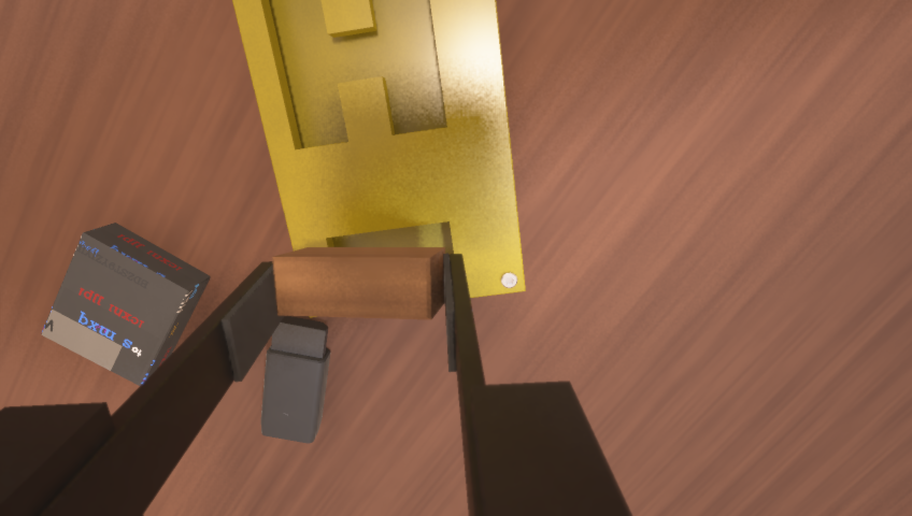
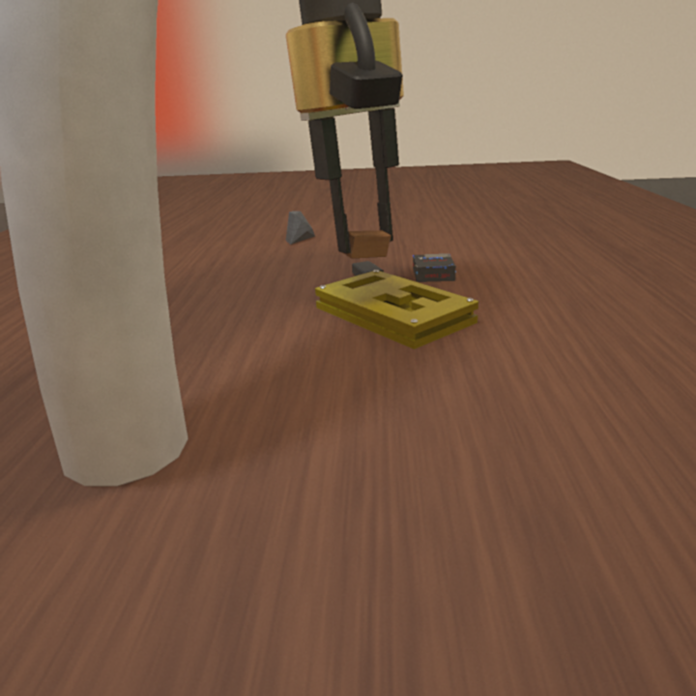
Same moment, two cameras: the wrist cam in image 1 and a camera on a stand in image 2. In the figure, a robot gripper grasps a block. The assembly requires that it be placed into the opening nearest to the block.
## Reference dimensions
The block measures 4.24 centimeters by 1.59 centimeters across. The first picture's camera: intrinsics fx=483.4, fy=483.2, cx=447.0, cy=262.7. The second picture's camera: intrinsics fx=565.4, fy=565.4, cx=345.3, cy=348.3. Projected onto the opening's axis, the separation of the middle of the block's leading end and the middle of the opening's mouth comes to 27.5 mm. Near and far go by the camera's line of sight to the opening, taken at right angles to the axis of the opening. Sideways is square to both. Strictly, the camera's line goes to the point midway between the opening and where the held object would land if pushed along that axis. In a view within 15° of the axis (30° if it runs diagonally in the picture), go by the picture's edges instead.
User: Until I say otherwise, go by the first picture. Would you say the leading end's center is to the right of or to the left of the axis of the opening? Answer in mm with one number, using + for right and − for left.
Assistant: -1.2
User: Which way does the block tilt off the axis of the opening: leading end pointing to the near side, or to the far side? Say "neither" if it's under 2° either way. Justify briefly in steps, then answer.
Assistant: Leading end at [377, 272]
20 mm back along its center line: [352, 286]
If it were straight, that would be at [364, 296]
The difference has a component of 3.3 px to the near side
At about 3.54 px/mm, that's 3.3 / 3.54 = 0.9 mm
Its back end leans asin(0.9 / 20) = 3° that way, so its leading end points to the far side
Answer: far side
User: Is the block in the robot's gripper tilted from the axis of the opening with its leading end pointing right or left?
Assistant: right
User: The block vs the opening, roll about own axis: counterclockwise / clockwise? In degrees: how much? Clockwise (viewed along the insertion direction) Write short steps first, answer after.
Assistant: Across its leading end, its midline runs from [376, 249] to [378, 295]
Matched to the opening, that would run from [373, 249] to [380, 295]
So it's rolled about 6° clockwise
Answer: 6° clockwise
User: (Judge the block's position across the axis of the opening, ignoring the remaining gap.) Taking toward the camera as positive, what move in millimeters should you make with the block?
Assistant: -1.4 mm
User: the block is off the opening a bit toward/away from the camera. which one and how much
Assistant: toward, 1.4 mm
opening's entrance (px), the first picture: [391, 253]
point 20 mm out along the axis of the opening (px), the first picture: [382, 271]
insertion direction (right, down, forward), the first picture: [0.03, -0.29, 0.96]
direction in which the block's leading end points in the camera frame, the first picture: [0.18, -0.16, 0.97]
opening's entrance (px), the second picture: [364, 281]
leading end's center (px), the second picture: [364, 255]
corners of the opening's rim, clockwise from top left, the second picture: [341, 285], [374, 275], [386, 278], [352, 289]
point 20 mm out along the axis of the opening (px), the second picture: [363, 262]
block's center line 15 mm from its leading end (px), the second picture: [367, 240]
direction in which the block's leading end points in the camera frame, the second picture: [-0.15, 0.88, 0.45]
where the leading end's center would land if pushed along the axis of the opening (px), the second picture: [365, 282]
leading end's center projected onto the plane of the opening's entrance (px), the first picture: [390, 248]
